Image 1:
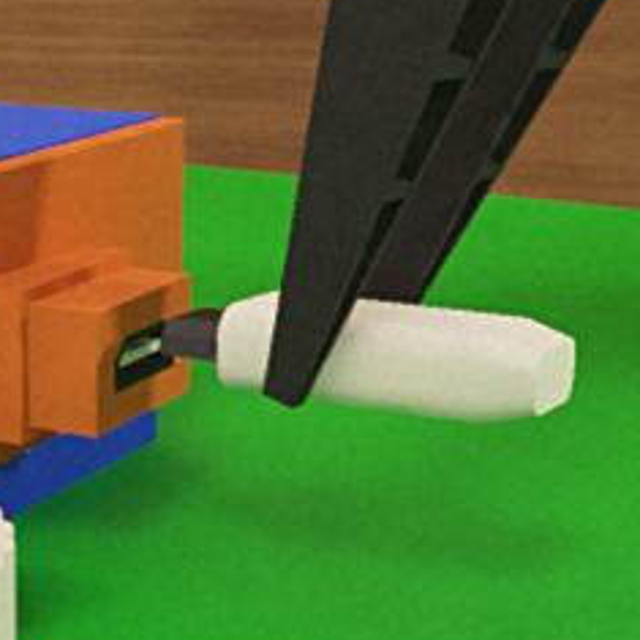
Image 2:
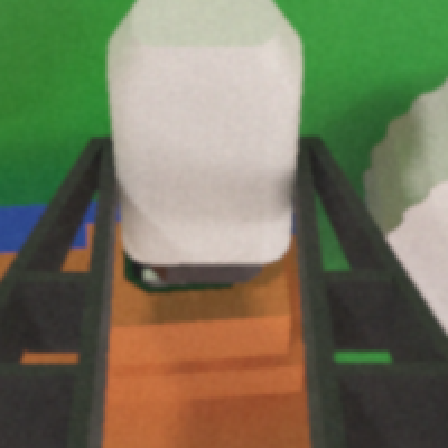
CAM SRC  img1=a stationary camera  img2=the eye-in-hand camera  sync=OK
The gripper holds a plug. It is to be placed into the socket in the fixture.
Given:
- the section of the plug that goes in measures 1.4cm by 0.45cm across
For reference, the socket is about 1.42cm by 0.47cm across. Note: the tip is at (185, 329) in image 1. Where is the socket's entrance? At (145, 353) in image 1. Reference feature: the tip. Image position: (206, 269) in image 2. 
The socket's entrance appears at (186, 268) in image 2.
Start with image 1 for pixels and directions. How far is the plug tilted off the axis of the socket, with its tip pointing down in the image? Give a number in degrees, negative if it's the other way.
0

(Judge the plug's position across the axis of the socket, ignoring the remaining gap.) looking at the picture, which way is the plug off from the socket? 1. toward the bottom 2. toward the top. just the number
2

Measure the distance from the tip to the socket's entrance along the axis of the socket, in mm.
6.9

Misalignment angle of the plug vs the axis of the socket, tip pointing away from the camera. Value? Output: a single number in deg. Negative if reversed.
0

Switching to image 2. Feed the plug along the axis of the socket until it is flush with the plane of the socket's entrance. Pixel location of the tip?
(206, 297)

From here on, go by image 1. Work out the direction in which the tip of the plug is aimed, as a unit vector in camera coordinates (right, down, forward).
[-0.82, -0.14, 0.56]

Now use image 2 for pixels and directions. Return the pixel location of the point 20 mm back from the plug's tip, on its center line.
(205, 176)

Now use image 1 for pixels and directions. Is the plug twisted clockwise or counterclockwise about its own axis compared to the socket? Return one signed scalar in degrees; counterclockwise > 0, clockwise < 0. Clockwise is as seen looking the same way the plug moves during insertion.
-4

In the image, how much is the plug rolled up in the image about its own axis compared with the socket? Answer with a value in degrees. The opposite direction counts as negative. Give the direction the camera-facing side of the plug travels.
+4

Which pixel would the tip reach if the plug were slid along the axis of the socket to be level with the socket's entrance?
(137, 322)

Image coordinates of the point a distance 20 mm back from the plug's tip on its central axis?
(333, 348)

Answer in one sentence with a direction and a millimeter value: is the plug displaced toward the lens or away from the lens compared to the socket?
It is displaced 3.5 mm toward the lens.

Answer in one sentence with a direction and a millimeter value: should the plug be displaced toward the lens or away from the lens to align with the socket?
It should be displaced 3.5 mm away from the lens.

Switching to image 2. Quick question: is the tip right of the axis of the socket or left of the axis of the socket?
Right

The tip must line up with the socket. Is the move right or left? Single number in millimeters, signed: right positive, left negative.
-2.6
